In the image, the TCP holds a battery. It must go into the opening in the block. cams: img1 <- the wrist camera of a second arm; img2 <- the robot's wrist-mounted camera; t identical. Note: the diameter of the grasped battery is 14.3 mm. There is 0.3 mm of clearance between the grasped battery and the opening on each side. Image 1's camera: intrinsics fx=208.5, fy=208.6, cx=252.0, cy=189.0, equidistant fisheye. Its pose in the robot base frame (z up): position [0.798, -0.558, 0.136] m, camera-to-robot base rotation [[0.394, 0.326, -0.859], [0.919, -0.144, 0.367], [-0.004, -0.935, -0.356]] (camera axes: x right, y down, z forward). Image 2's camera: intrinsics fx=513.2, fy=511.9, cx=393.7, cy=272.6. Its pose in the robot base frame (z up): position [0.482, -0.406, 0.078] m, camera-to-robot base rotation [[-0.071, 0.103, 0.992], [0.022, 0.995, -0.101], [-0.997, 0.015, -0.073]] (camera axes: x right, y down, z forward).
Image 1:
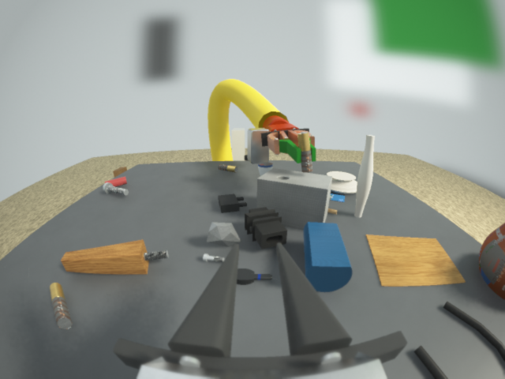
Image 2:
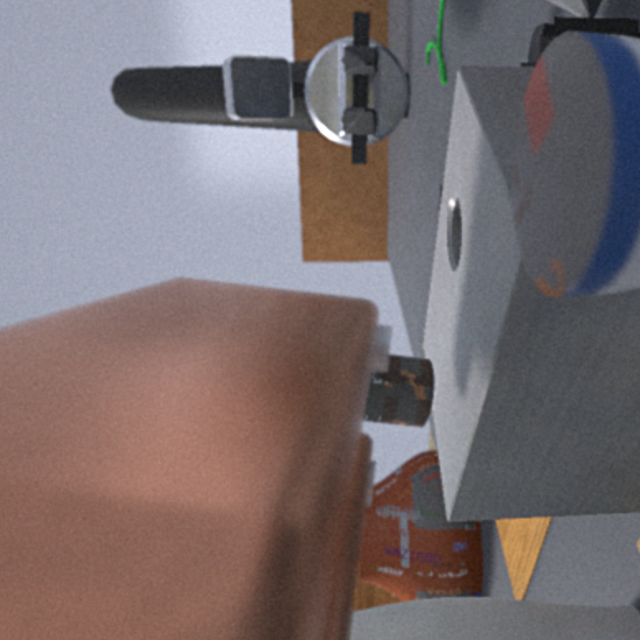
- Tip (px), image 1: [307, 171]
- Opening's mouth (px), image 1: [283, 177]
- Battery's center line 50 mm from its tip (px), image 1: [302, 132]
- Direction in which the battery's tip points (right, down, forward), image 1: [0.18, 0.93, 0.33]
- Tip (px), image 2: [426, 392]
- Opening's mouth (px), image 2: [453, 232]
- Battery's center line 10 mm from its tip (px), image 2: [380, 387]
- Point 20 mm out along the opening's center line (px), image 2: [358, 233]
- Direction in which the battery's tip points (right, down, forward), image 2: [0.98, 0.14, 0.14]
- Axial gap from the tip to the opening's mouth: 6.1 mm
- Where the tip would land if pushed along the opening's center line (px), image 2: [454, 391]
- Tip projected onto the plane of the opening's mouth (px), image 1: [306, 175]

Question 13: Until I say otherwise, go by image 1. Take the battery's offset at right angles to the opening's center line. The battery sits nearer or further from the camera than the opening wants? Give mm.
Further, 15.6 mm.

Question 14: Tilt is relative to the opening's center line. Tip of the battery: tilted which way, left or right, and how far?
10° to the right

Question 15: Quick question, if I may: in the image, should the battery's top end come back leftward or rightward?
It should come back 10° rightward.
